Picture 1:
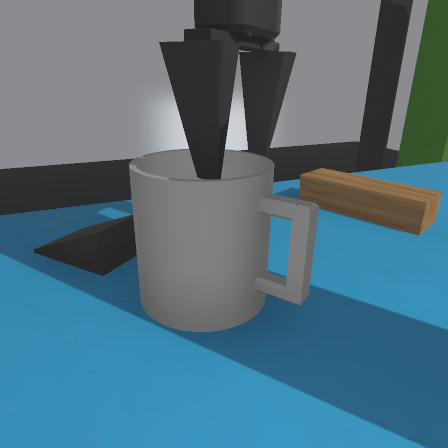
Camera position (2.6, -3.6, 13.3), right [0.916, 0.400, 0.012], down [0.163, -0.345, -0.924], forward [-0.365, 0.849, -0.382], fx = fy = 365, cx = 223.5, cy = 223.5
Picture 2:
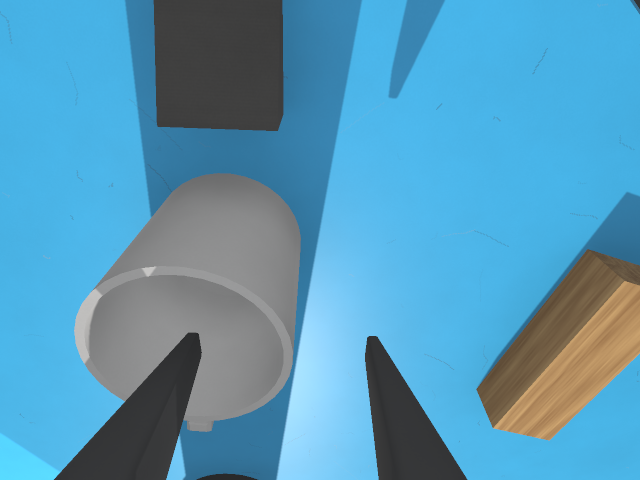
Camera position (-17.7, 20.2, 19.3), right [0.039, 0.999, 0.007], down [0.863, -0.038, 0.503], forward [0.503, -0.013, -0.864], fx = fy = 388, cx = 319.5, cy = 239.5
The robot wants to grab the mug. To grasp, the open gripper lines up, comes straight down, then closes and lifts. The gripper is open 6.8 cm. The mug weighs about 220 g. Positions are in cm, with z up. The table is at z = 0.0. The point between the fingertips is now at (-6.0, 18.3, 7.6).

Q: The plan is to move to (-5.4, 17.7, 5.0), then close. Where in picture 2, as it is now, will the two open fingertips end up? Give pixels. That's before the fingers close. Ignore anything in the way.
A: (203, 312) and (345, 315)

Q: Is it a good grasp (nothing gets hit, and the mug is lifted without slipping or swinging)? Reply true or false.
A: true
